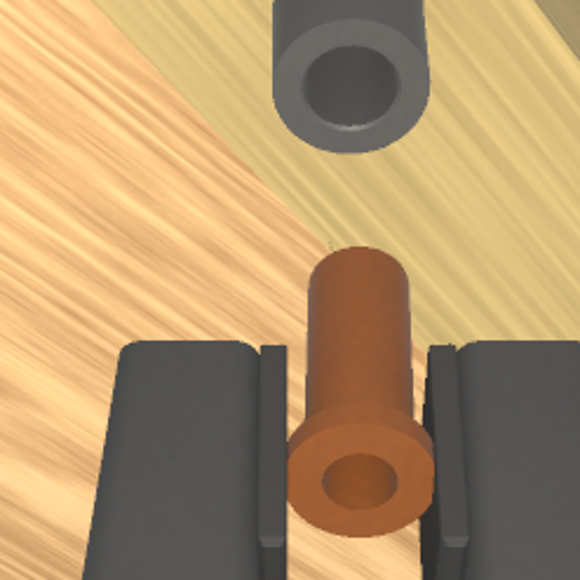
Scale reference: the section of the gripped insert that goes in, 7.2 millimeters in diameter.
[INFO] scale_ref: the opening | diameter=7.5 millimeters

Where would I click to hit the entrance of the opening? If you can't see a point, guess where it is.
(351, 88)
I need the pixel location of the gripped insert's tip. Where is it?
(358, 288)
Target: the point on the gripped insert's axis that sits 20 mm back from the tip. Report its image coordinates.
(360, 474)
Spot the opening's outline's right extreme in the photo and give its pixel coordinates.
(398, 86)
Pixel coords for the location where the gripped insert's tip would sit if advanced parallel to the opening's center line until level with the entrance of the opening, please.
(351, 99)
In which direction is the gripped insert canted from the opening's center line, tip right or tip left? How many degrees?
Right, 1°
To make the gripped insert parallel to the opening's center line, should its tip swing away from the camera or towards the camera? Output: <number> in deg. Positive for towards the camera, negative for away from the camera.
4
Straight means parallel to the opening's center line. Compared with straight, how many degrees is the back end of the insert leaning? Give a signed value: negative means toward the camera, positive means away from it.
-4°
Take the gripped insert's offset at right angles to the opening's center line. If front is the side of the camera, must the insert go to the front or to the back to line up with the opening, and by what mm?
To the front, 1.0 mm.
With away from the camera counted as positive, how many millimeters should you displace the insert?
-1.0 mm
